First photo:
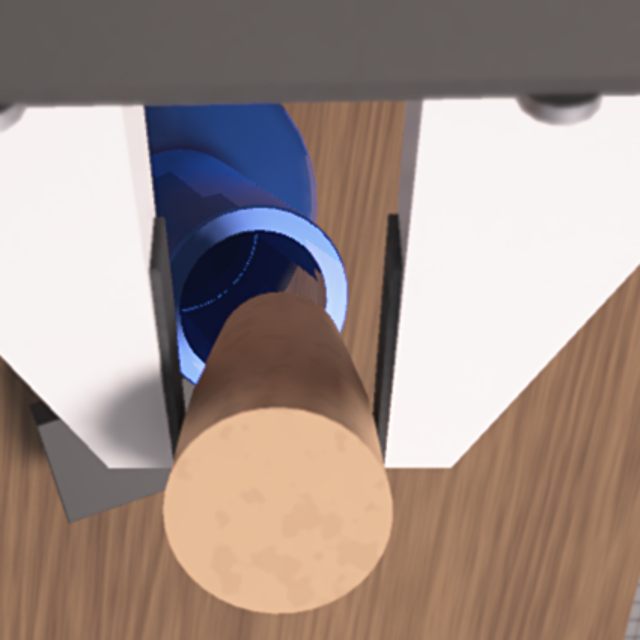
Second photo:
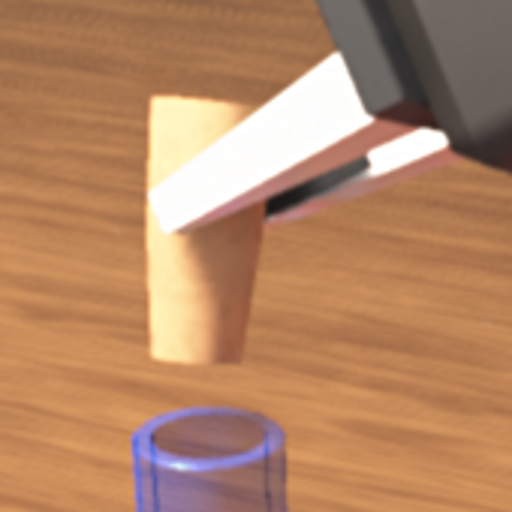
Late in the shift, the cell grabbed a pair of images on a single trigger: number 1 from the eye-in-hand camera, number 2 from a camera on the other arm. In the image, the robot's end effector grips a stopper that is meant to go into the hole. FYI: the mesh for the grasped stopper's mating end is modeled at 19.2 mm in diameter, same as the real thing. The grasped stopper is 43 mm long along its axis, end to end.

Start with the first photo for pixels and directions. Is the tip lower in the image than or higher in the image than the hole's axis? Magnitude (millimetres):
Lower, 1.9 mm

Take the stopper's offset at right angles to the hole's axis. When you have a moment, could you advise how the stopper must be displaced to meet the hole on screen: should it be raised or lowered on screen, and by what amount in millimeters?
Raised, 1.9 mm

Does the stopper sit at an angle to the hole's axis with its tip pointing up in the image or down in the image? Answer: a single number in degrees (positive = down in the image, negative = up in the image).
-1

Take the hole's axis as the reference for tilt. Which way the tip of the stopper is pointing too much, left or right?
It points too much to the right.

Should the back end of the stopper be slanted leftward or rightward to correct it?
It should be slanted rightward.

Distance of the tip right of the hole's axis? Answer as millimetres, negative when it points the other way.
-0.7

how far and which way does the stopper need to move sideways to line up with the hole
0.7 mm right
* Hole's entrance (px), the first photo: (254, 305)
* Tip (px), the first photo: (280, 352)
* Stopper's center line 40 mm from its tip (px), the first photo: (277, 501)
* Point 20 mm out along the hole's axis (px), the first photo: (303, 353)
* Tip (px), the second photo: (196, 359)
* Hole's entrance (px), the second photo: (209, 435)
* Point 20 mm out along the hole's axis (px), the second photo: (203, 326)
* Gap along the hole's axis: 13.5 mm
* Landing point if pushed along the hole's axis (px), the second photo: (200, 432)
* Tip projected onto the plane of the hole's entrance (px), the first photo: (248, 320)

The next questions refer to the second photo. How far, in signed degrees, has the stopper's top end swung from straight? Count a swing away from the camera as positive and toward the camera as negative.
+17°
